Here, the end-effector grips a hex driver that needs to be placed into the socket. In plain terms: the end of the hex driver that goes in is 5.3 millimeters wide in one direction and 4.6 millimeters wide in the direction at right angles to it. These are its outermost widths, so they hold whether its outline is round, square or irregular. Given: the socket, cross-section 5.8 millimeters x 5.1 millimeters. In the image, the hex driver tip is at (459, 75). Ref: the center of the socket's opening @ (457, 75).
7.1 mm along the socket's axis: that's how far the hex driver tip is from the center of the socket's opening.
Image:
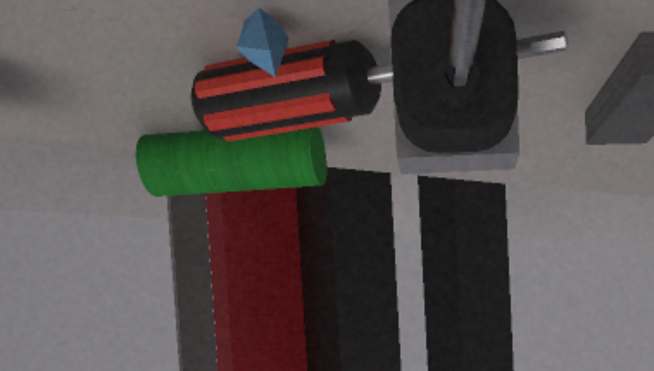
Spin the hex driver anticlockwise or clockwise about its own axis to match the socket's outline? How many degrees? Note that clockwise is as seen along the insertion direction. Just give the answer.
0 degrees
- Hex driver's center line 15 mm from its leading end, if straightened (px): (459, 45)
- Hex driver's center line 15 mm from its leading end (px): (463, 45)
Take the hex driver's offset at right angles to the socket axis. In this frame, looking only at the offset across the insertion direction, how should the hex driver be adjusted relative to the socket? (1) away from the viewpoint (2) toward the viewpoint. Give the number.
1
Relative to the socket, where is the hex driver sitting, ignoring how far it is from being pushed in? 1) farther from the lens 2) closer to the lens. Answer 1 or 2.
2
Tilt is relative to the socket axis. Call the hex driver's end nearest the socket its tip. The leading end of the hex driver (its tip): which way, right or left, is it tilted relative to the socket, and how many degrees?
Left, 3°
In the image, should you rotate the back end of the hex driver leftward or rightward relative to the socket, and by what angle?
Leftward, 3°
